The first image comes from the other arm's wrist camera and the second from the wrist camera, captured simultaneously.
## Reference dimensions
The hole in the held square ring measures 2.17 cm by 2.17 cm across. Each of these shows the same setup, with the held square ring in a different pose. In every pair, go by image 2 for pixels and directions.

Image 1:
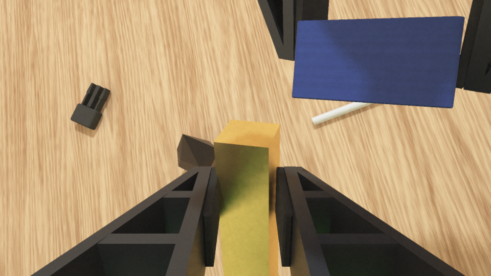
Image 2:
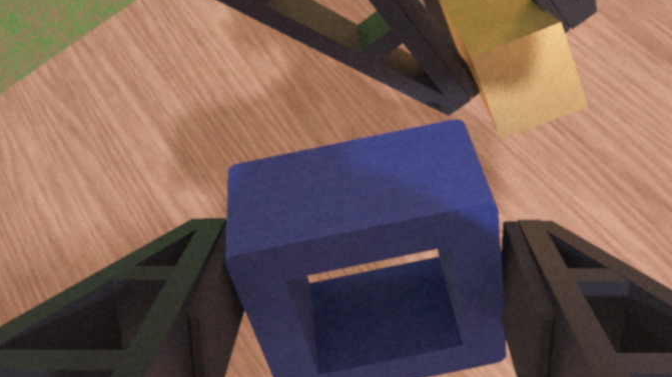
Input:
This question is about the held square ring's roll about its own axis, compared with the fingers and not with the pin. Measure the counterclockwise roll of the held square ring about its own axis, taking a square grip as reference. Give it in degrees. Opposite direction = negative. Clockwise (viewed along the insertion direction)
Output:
+9
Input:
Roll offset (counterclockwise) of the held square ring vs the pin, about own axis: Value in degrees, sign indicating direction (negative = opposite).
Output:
-12
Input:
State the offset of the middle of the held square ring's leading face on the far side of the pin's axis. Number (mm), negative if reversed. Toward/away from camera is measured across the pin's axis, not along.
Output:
+13.2
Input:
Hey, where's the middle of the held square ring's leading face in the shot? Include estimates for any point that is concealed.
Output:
(363, 224)

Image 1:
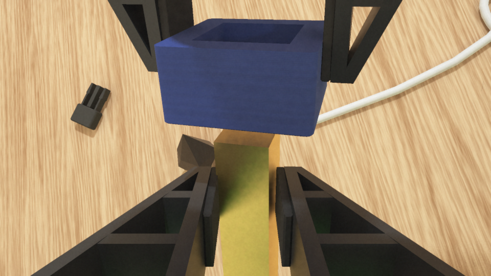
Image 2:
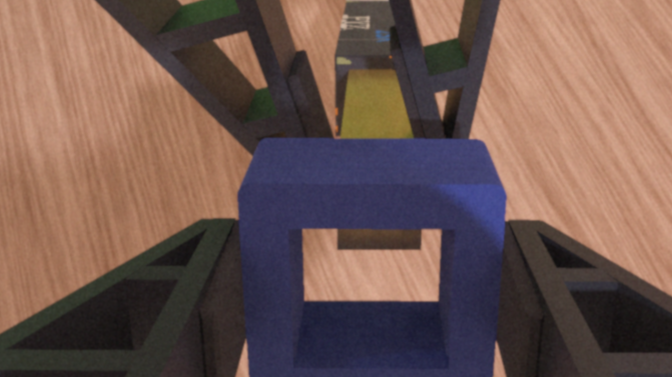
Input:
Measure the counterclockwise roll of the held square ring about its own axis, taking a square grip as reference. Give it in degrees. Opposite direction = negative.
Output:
0
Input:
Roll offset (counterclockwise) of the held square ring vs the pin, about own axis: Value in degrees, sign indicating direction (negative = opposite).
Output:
0
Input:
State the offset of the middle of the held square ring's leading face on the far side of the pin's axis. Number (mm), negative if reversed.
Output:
+1.2
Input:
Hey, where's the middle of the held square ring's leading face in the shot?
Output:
(371, 240)
